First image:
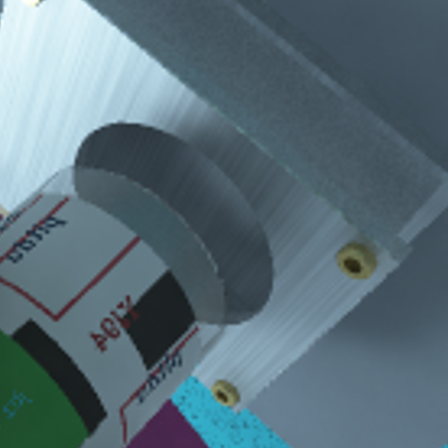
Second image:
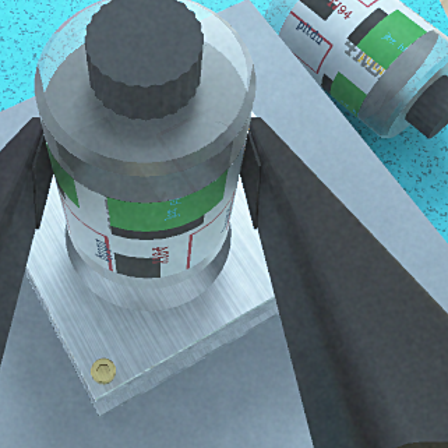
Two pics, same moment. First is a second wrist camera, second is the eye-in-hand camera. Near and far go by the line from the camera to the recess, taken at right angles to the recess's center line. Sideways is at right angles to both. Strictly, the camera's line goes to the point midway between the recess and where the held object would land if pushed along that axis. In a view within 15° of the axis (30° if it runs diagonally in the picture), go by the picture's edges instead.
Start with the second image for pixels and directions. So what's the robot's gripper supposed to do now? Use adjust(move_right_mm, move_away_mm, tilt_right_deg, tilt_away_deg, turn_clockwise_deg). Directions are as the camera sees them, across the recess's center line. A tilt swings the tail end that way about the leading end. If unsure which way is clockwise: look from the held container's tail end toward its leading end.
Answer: adjust(0.1, -0.9, 1, 0, 0)
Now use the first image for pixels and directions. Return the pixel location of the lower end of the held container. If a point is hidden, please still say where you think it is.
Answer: (134, 259)
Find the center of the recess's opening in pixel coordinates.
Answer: (167, 229)
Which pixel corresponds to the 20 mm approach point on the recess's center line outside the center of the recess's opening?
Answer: (105, 289)
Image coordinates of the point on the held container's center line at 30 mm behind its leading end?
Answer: (37, 356)
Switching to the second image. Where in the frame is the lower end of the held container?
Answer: (148, 213)
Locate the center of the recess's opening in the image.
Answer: (148, 230)
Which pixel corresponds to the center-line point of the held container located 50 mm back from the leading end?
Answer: (146, 123)
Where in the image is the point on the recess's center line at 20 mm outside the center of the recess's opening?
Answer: (148, 201)
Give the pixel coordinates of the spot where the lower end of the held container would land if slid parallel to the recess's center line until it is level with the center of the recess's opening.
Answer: (148, 227)
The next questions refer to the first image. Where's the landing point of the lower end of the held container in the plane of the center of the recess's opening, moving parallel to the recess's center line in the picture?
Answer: (165, 230)
